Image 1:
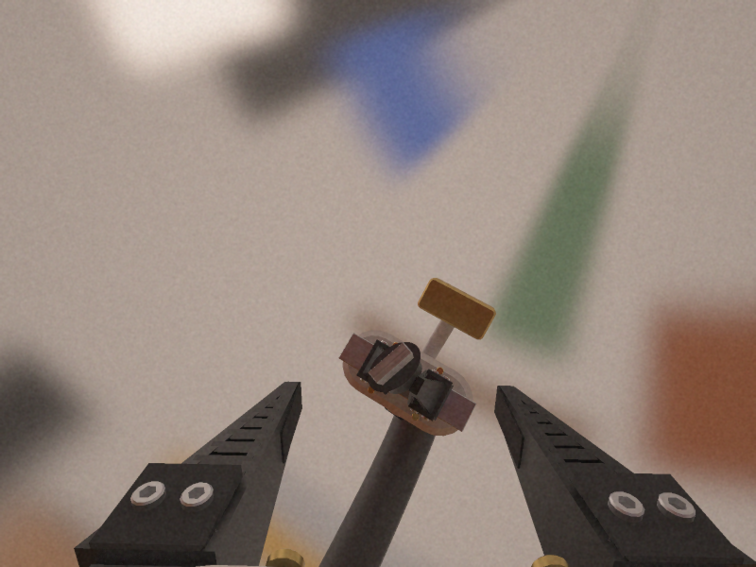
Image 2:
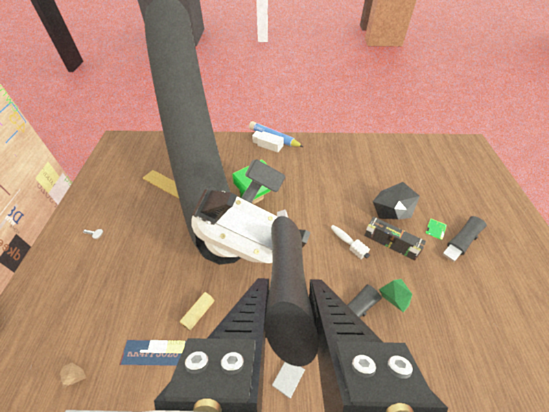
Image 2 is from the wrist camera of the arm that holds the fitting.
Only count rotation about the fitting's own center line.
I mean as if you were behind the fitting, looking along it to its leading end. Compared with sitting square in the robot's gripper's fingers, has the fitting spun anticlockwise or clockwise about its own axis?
Anticlockwise
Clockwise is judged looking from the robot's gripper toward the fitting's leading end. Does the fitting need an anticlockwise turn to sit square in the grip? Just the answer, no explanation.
No
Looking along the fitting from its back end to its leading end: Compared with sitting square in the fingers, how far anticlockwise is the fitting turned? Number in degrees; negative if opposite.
20
